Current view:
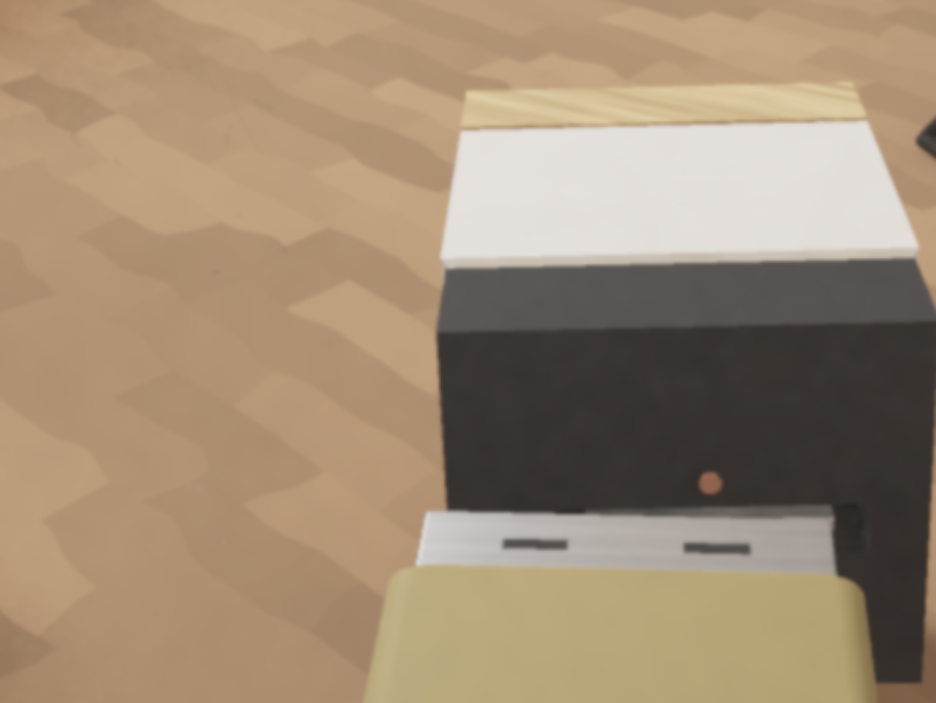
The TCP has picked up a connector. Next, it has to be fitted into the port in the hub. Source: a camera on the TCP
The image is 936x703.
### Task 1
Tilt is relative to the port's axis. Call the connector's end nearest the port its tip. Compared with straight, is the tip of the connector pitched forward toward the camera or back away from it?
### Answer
The tip is pitched forward toward the camera.
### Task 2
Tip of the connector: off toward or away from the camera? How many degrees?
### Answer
Toward, 6°
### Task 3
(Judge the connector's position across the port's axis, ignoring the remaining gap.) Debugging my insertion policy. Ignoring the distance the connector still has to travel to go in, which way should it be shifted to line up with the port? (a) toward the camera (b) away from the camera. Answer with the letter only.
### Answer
b
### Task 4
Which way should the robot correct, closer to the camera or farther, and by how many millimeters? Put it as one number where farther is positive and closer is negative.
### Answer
+22.1 mm
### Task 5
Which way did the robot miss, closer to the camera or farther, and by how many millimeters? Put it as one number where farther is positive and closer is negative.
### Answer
-22.1 mm
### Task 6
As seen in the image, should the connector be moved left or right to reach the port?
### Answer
Right
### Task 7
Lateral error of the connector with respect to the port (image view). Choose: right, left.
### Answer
Left
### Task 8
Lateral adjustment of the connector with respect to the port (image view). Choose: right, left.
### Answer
Right
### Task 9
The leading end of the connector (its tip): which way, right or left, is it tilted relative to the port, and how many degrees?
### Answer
Right, 4°
